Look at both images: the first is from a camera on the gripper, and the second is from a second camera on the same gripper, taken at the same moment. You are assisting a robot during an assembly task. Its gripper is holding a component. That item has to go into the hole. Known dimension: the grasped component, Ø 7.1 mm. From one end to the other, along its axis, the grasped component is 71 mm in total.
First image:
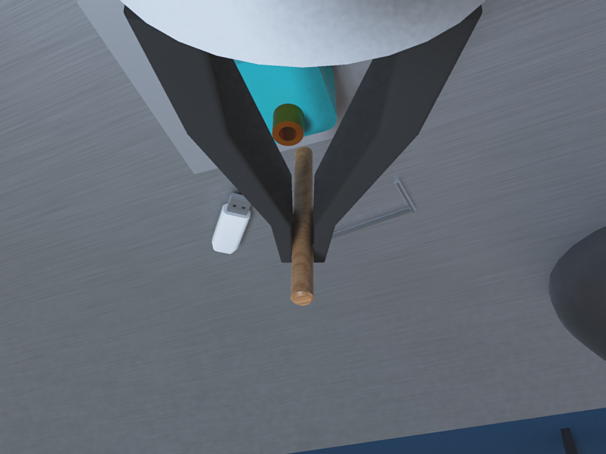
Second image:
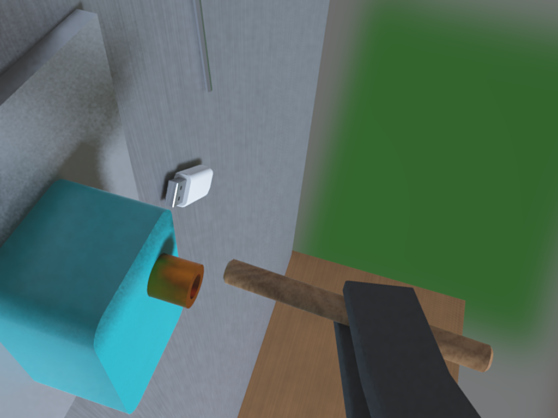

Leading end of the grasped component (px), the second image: x=227, y=270
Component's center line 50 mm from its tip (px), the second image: x=406, y=331
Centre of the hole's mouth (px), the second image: x=195, y=286
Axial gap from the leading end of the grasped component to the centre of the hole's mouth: 7.5 mm
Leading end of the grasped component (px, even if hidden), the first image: x=303, y=152
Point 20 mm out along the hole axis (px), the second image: x=264, y=307
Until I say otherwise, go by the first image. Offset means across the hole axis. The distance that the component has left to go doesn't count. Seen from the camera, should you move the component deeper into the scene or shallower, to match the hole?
Shallower
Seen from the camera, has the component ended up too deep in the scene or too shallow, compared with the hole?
Too deep
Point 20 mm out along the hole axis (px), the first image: x=286, y=168
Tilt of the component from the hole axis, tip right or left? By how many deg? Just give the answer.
0°
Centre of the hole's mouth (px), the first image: x=287, y=133
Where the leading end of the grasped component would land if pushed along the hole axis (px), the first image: x=303, y=139
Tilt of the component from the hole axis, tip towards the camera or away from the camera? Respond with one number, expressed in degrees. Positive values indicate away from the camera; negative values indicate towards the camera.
3
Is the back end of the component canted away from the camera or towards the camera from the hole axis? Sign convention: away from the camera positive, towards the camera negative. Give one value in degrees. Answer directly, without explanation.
-3
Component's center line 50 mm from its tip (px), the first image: x=302, y=247
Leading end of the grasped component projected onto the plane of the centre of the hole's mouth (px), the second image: x=201, y=262
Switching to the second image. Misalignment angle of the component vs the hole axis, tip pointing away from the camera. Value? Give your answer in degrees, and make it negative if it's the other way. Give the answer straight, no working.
2
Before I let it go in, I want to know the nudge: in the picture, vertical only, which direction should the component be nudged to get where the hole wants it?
Down
